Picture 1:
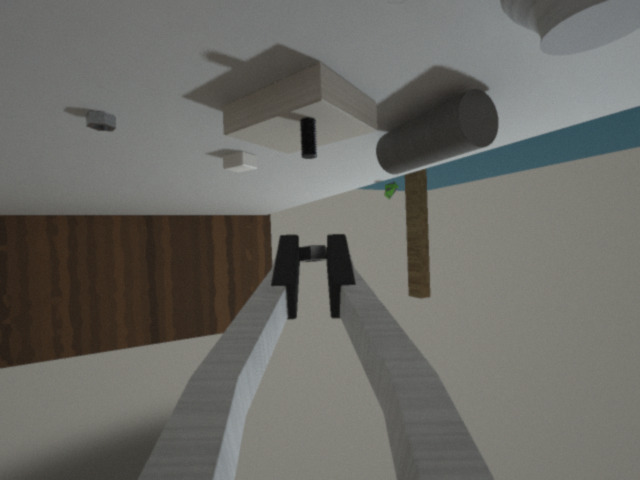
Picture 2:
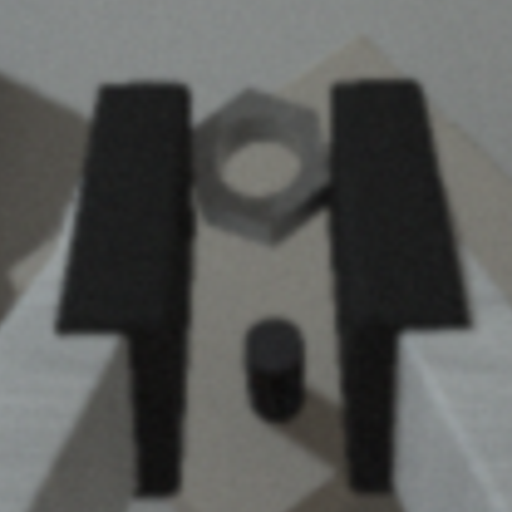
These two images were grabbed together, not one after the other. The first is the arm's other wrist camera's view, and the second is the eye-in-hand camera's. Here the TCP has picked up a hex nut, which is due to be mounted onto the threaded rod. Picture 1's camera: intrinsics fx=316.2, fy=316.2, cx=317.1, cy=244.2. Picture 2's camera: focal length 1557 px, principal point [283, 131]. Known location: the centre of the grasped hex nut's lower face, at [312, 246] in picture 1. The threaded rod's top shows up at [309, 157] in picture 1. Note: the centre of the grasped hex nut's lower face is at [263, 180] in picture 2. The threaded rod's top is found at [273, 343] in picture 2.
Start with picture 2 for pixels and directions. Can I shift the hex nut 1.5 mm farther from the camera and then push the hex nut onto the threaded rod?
No. Swing the hex nut's rear end 3° right and 9° farther from the camera, pivoting on its leading end. Then make that move, and slide it straight on.
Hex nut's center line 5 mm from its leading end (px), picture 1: [313, 257]
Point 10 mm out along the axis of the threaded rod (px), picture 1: [310, 177]
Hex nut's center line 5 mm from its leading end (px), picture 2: [259, 162]
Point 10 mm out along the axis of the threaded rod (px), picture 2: [271, 310]
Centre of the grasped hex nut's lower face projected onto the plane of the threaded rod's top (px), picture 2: [274, 354]
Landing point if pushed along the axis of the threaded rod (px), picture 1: [309, 156]
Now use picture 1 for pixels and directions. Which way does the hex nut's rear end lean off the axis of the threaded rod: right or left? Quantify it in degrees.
2° right
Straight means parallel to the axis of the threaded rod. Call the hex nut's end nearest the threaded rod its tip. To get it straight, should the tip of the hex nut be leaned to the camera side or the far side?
Lean it 9° to the camera side.
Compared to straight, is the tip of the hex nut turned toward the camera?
No
